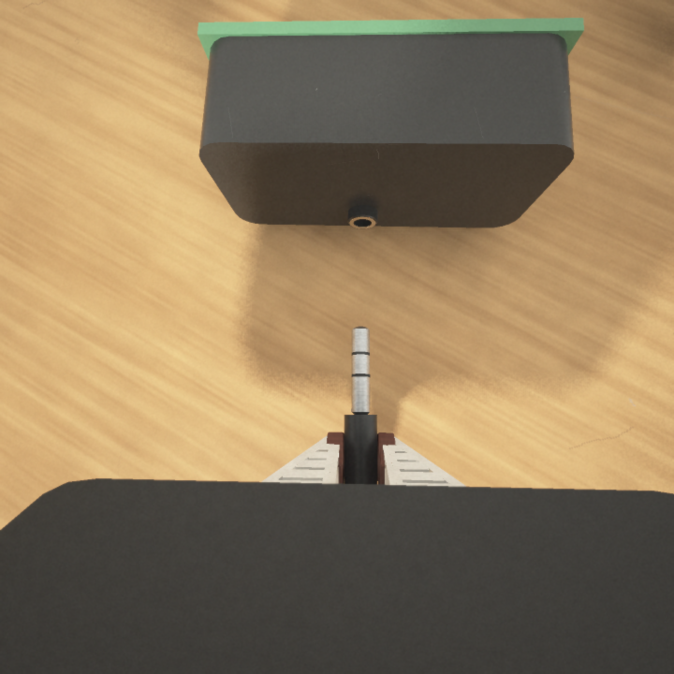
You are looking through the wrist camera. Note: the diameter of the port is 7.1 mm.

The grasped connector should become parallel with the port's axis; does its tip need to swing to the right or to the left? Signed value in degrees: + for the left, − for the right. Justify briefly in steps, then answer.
Tip at x=360, y=327
30 mm back along its center line: x=360, y=414
If it were straight, that would be at x=358, y=414
The difference has a component of 2.6 px to the right
At about 2.96 px/mm, that's 2.6 / 2.96 = 0.9 mm
Its back end leans asin(0.9 / 30) = 2° that way, so its tip points to the left
=> -2
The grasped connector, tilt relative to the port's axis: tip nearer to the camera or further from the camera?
further
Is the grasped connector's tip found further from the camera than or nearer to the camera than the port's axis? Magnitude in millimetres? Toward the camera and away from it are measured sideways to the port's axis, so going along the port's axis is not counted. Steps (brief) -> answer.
Tip at x=360, y=327, port at x=362, y=223
Gap along the axis ≈ 42.5 mm
Pushed straight in, it lands at x=364, y=215
Its miss has a component of 8.1 px nearer to the camera
Scale that way ≈ 1.24 px/mm
Offset = 8.1 / 1.24 = 6.5 mm
=> nearer, 6.5 mm
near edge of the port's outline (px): x=362, y=218
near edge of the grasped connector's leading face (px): x=360, y=326
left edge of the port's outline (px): x=353, y=223
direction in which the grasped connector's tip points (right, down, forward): [0.01, -0.98, 0.20]
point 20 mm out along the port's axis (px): x=361, y=272
